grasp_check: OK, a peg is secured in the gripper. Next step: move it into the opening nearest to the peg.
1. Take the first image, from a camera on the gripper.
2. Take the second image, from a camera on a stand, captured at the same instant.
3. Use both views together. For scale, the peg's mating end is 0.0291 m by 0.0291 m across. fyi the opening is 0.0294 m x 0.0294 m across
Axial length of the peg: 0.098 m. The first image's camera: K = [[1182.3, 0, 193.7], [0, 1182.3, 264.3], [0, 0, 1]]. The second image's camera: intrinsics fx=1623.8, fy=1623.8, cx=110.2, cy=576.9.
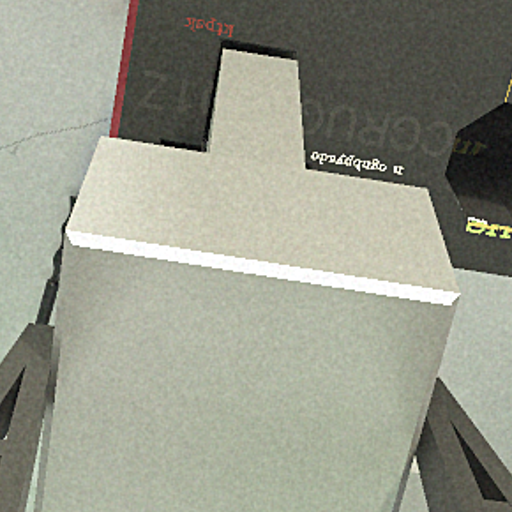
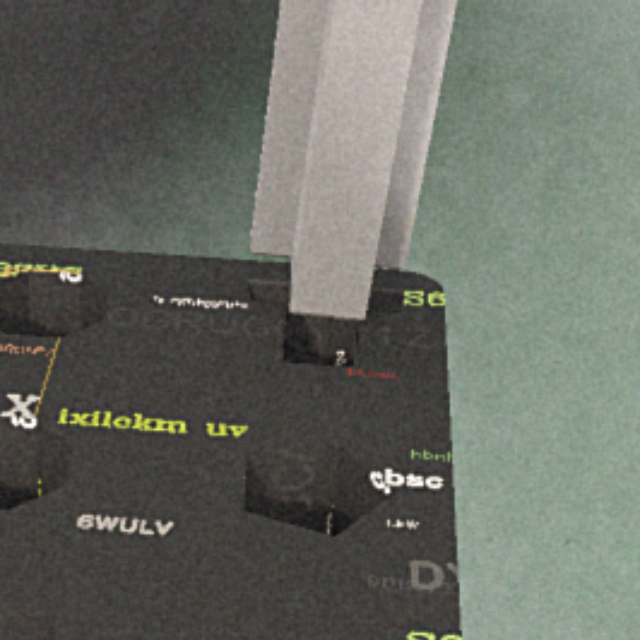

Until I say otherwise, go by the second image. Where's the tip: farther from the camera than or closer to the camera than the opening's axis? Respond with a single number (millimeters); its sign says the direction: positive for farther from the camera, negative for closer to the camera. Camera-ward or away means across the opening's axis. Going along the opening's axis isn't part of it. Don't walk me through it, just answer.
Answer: -2
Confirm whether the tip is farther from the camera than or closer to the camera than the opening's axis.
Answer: closer
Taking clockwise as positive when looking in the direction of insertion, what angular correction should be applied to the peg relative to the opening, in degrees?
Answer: 2°
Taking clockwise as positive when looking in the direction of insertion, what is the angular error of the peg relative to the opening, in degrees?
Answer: -2°
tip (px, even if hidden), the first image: (246, 129)
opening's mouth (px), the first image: (242, 121)
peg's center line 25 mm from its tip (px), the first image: (243, 180)
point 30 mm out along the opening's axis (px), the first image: (249, 178)
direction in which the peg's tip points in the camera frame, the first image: [0.06, -0.44, 0.90]
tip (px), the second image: (326, 281)
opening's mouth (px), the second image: (322, 322)
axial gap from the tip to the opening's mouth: 10 mm
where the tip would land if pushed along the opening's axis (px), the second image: (321, 327)
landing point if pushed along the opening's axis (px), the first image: (244, 112)
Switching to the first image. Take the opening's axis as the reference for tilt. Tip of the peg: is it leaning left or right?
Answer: Right.
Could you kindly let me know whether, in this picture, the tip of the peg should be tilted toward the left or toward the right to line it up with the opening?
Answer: The tip should be tilted toward the left.
